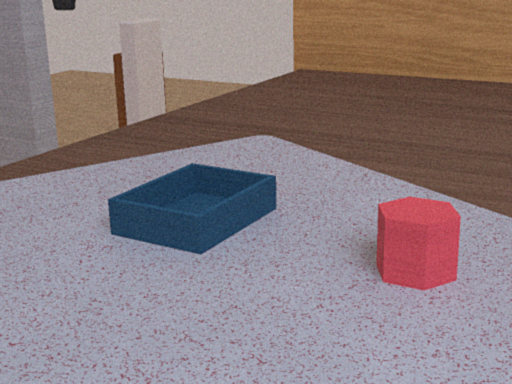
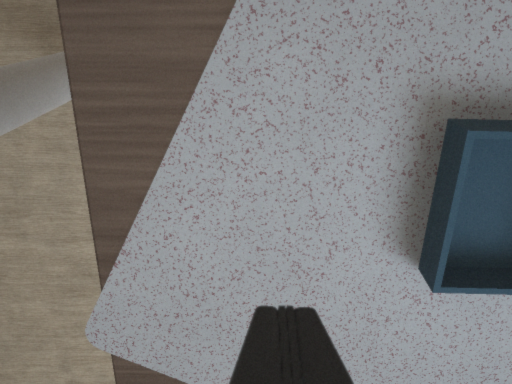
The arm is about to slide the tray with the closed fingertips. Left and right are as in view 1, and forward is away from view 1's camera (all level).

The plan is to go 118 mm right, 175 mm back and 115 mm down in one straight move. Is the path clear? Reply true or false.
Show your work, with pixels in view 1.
Path of the gripper's tip: (64, 10) to (212, 229)
Height above the table: 141 mm to 26 mm
Nothing is in the way.
Answer: true
